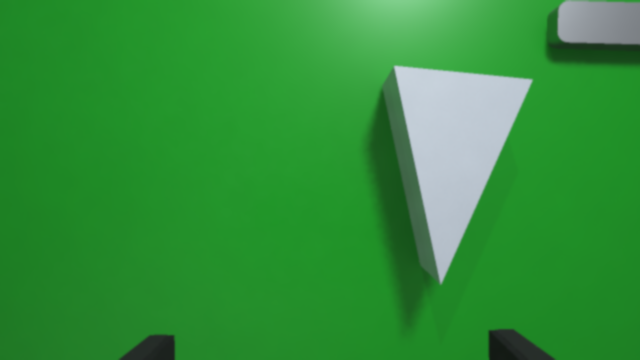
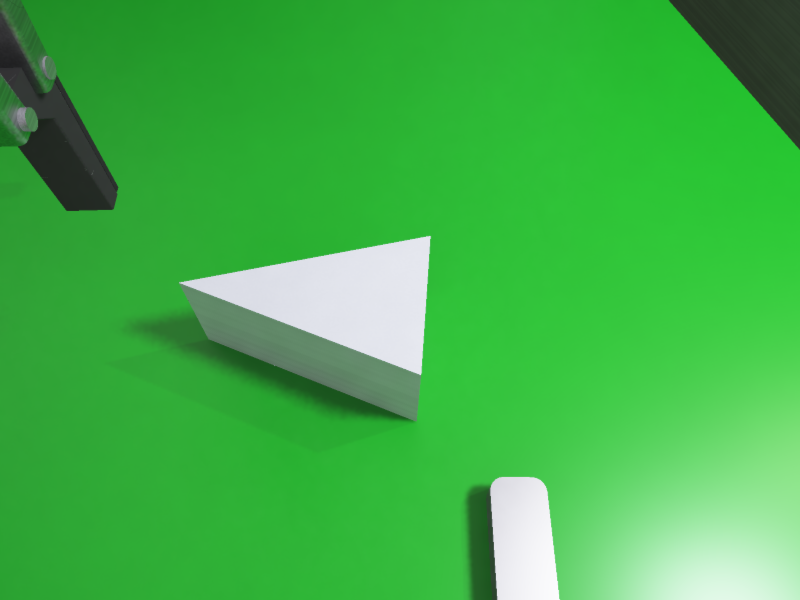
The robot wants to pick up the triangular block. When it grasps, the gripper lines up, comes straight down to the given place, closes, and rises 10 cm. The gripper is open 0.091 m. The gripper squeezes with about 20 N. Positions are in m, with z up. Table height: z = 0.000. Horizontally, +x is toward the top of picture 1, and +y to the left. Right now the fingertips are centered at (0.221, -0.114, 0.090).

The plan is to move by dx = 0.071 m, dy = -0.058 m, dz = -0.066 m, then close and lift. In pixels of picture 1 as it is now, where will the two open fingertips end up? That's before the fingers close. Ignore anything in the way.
(358, 133) and (572, 128)

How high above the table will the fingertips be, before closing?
0.024 m

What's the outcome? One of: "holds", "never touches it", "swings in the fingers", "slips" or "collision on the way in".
holds
